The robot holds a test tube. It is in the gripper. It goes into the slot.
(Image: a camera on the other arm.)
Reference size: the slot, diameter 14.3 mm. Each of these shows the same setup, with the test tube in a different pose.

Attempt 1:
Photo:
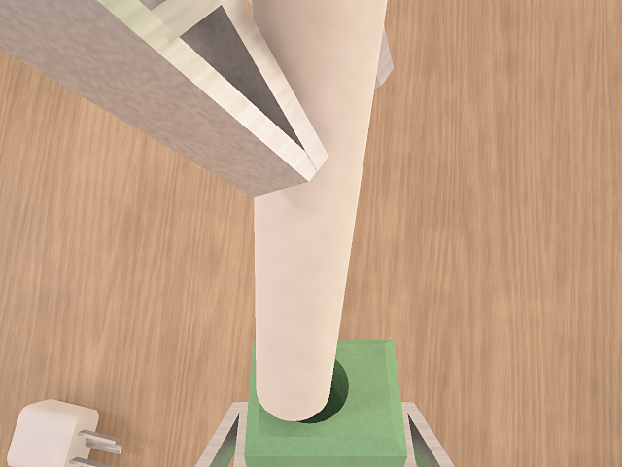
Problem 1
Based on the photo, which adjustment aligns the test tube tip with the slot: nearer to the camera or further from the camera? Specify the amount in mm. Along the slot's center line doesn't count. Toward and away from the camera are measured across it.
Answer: Further, 2 mm
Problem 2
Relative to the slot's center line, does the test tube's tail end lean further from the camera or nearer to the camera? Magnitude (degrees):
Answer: Further, 7°
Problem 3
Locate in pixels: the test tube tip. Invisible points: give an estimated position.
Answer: x=293, y=390
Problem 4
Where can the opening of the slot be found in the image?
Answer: x=309, y=384
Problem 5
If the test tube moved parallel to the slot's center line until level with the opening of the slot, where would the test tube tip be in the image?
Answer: x=293, y=394

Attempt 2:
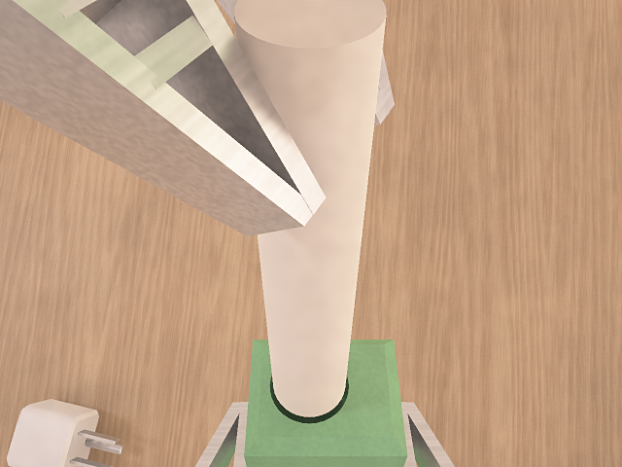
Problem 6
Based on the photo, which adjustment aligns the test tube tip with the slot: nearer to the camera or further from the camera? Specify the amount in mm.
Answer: 0 mm
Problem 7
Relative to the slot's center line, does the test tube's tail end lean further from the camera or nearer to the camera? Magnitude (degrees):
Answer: 0°
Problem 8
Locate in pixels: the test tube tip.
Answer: x=309, y=384
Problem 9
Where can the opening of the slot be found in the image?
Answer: x=309, y=384
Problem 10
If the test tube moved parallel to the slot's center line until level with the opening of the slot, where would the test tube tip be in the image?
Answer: x=309, y=384

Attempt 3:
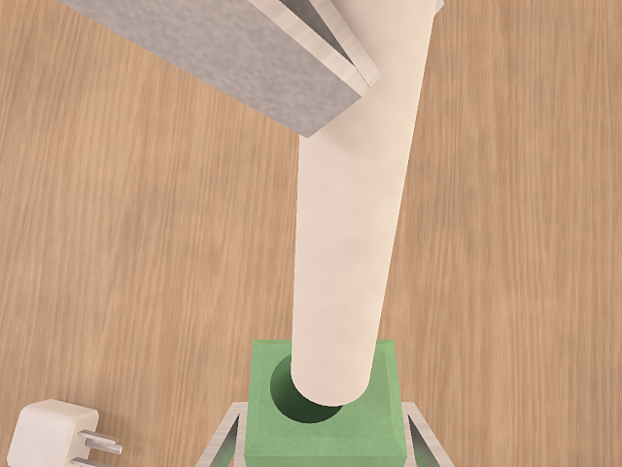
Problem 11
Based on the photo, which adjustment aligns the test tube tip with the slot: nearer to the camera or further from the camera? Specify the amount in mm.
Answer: Further, 2 mm
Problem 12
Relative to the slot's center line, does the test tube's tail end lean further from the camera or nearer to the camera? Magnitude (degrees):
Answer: Further, 10°
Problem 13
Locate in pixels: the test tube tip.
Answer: x=329, y=375
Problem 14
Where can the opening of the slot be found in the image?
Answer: x=309, y=384
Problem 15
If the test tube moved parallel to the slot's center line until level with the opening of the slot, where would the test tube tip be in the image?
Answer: x=328, y=398

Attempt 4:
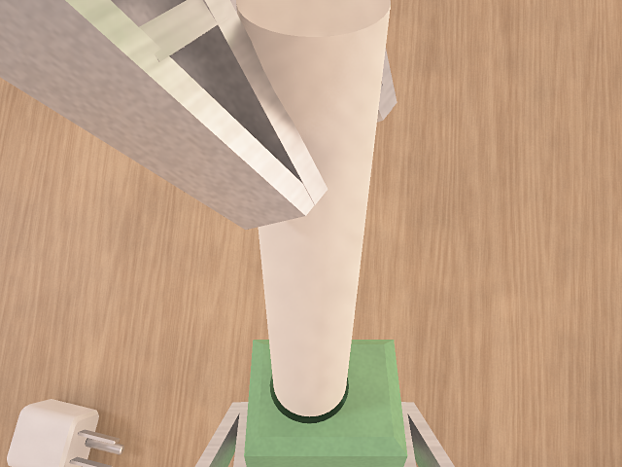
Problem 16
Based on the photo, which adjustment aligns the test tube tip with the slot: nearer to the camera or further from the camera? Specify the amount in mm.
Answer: 0 mm
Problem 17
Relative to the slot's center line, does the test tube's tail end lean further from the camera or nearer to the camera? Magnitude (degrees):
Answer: 0°
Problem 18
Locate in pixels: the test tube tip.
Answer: x=309, y=383
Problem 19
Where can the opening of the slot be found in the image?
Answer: x=309, y=384
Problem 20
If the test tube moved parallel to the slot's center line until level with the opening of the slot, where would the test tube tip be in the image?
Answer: x=309, y=386

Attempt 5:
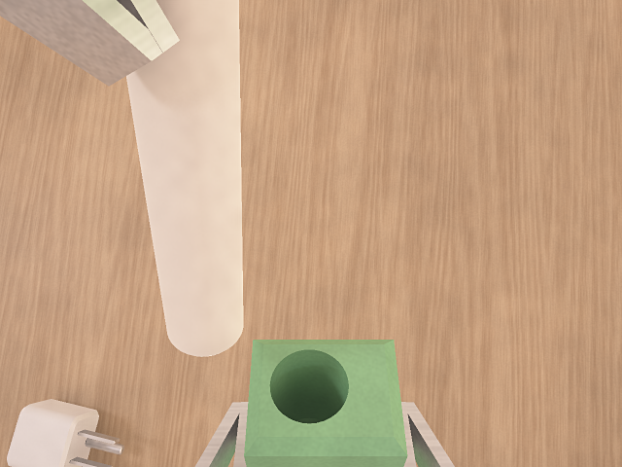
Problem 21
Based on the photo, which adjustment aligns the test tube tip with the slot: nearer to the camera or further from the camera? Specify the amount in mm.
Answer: Nearer, 8 mm
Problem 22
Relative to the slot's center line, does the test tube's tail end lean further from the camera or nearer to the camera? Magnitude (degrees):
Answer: Further, 6°
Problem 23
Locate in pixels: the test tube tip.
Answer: x=205, y=328
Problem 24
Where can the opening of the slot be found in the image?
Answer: x=309, y=384
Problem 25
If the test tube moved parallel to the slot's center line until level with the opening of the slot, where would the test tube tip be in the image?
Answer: x=213, y=358

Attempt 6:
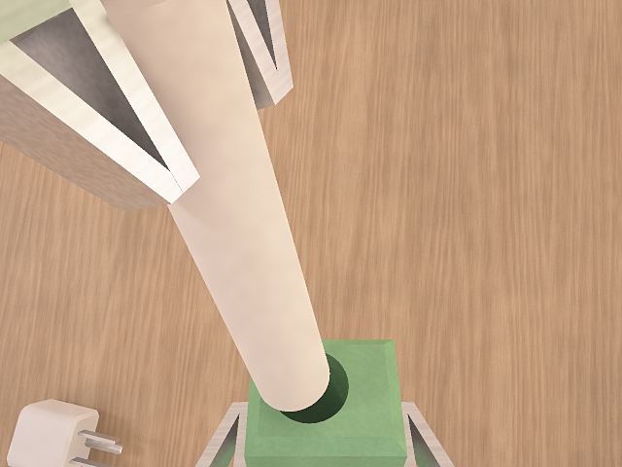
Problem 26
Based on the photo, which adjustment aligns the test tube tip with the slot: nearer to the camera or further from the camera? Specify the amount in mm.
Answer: 0 mm
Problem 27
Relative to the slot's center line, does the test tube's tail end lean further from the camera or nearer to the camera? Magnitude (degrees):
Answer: Further, 2°
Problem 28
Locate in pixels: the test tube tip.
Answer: x=294, y=379
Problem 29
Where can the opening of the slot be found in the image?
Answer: x=309, y=384
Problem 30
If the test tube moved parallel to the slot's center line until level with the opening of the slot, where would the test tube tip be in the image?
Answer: x=294, y=386

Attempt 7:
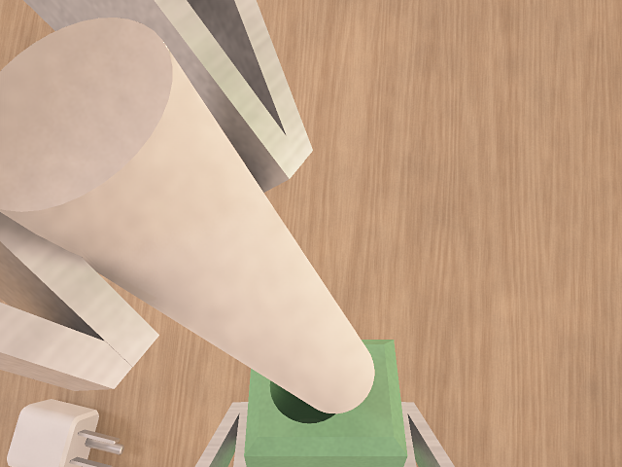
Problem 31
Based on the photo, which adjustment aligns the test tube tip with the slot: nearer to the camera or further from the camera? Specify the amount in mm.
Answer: Further, 2 mm
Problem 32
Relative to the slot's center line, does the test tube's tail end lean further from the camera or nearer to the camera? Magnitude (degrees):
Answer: Nearer, 16°
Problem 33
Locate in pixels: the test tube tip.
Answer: x=336, y=373
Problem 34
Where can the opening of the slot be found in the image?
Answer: x=309, y=384
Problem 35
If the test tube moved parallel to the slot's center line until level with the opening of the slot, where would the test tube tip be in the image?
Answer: x=334, y=398

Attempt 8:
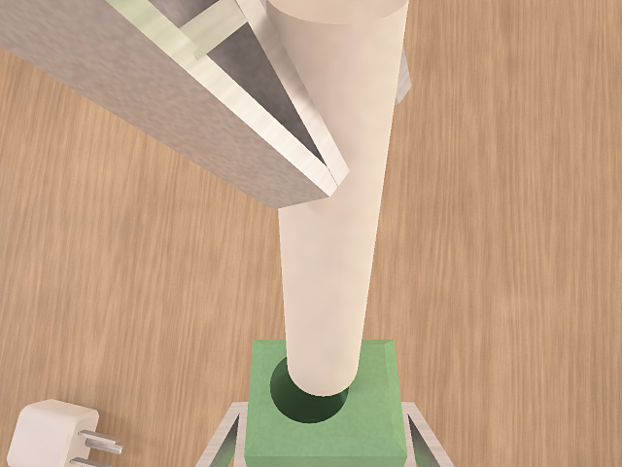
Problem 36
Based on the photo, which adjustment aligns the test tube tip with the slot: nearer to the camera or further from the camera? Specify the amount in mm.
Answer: Nearer, 4 mm
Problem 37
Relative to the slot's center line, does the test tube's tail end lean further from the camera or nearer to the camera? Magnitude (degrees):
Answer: 0°
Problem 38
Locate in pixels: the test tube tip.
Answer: x=322, y=365
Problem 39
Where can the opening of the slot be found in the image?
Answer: x=309, y=384
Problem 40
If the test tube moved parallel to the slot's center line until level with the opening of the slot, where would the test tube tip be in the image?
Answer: x=322, y=365
